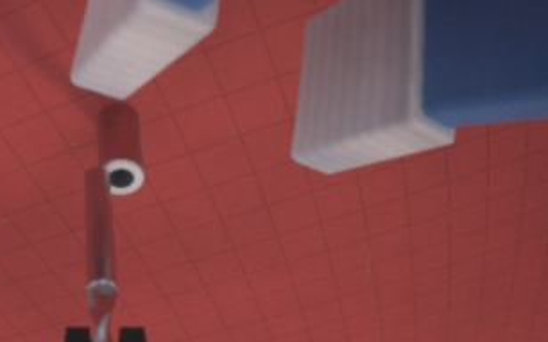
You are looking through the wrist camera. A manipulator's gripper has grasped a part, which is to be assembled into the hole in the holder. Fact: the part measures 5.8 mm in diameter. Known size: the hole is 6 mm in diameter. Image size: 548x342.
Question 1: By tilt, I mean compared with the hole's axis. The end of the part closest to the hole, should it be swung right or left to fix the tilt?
It should be swung right.
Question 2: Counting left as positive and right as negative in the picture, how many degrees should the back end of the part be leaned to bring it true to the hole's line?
2°
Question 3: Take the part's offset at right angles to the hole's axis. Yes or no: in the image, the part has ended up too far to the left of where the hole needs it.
Yes
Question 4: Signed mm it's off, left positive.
5.3 mm
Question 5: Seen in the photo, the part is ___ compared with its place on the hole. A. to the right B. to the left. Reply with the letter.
B
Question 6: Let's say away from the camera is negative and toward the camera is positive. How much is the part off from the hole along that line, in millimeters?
+2.6 mm
